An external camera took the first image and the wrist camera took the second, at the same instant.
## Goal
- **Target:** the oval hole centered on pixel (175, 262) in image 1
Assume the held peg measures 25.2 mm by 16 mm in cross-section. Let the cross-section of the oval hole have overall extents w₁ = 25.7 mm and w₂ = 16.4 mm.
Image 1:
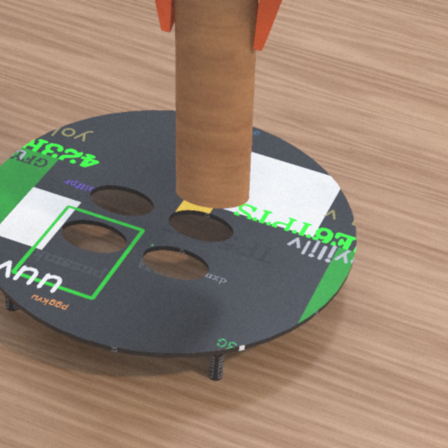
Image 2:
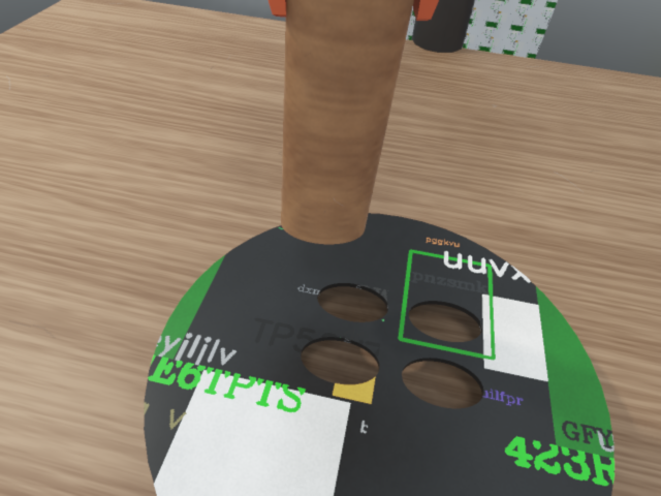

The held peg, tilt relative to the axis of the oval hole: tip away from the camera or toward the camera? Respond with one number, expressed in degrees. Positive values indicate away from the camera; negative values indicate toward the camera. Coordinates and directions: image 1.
-1

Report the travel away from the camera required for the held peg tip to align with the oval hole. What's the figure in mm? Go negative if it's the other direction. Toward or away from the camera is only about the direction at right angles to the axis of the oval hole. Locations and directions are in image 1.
+3.9

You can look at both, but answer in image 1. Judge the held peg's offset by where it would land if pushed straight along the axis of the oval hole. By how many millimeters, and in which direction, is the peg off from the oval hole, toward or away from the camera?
3.9 mm toward the camera

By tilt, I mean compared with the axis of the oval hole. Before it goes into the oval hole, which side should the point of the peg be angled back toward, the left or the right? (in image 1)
It should be angled back toward the left.

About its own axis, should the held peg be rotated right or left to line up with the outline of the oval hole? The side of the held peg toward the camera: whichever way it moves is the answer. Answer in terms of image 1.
left

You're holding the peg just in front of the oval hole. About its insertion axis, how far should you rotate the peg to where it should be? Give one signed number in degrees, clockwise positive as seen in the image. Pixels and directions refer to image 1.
+11°

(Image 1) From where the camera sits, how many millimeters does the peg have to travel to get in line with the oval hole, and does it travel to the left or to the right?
11.6 mm, to the left

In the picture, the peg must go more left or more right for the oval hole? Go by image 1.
More left

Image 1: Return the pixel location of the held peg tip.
x=212, y=193

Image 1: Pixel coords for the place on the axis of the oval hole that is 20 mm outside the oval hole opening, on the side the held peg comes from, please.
x=177, y=220

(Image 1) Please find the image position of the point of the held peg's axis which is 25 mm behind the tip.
x=213, y=132

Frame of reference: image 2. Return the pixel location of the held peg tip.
x=323, y=224

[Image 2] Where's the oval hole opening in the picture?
x=352, y=301

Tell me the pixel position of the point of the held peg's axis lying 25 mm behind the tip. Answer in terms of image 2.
x=331, y=156

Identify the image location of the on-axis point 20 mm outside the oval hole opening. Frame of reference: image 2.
x=358, y=265

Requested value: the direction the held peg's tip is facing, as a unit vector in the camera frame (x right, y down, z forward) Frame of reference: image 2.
[-0.10, 0.67, 0.73]

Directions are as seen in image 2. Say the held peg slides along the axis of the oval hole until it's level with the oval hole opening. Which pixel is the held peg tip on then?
x=318, y=296

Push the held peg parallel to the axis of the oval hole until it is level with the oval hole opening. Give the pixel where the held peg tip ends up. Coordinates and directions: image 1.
x=207, y=271

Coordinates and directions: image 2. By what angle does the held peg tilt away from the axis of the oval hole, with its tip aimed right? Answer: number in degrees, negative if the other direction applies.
-2

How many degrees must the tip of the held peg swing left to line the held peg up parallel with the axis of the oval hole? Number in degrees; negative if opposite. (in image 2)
-2
